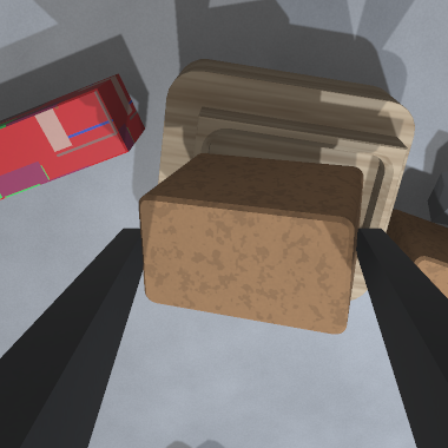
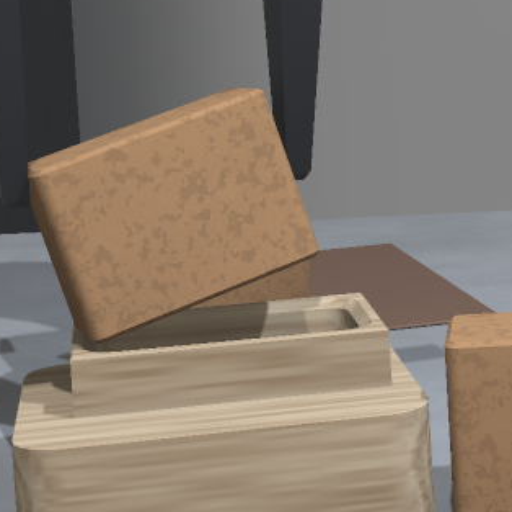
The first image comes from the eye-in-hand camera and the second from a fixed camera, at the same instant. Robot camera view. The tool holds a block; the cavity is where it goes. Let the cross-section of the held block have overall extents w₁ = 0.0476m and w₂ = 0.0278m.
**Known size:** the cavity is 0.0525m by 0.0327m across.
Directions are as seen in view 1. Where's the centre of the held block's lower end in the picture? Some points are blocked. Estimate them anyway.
[275, 205]

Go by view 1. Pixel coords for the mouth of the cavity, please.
[291, 197]

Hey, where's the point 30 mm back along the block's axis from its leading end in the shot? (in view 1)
[245, 254]

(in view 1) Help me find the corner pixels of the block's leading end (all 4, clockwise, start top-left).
[198, 154], [360, 169], [353, 257], [200, 236]

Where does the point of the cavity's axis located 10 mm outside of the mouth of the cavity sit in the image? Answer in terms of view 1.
[293, 212]

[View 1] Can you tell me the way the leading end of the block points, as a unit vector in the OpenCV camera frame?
[0.27, -0.30, 0.92]

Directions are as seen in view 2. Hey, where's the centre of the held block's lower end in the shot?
[197, 292]

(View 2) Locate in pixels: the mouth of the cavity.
[225, 323]

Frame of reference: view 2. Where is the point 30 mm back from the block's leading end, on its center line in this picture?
[147, 152]

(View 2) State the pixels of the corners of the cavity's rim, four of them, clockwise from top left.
[93, 320], [345, 297], [365, 326], [92, 352]

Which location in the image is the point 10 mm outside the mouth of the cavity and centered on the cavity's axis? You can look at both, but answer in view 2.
[222, 273]

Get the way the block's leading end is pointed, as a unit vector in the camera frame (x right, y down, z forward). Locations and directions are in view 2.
[0.32, 0.94, 0.11]

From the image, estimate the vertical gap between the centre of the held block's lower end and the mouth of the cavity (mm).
6.8 mm

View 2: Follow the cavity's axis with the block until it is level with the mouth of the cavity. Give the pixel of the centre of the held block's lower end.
[200, 325]

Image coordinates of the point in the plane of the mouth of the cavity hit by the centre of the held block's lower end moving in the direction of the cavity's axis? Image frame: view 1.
[274, 195]

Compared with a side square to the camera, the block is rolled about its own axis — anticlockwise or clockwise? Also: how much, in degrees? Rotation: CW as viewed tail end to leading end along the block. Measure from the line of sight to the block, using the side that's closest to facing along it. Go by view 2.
anticlockwise, 8.3°

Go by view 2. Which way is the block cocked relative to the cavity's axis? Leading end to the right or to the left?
right

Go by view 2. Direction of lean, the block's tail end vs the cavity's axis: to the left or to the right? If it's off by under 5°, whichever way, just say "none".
left

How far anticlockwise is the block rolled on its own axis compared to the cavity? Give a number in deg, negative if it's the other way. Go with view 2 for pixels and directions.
+9.1
